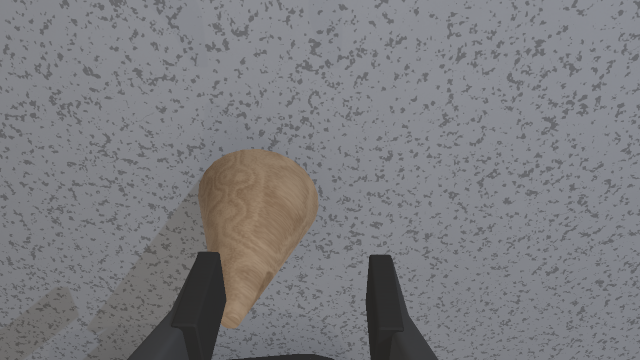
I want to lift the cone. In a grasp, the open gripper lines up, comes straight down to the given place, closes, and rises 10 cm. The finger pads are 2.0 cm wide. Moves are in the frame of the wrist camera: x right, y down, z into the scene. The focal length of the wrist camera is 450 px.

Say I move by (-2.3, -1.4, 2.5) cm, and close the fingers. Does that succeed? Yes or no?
No

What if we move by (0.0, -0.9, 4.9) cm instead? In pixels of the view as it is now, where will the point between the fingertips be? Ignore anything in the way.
(300, 235)

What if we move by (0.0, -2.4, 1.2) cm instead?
(297, 206)
